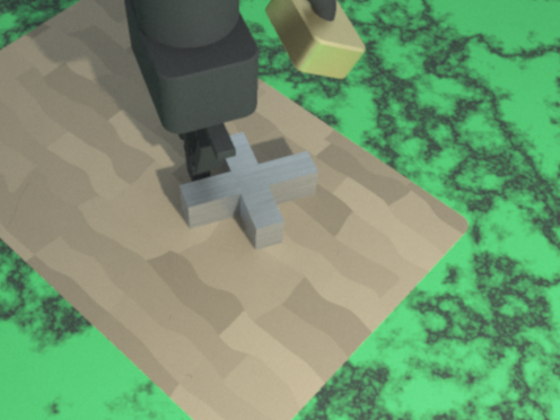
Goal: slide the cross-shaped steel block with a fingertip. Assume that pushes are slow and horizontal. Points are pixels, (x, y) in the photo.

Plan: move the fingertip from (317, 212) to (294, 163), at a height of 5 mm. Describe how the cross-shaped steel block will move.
It slides, and turns counterclockwise by about 35° (seen from above).
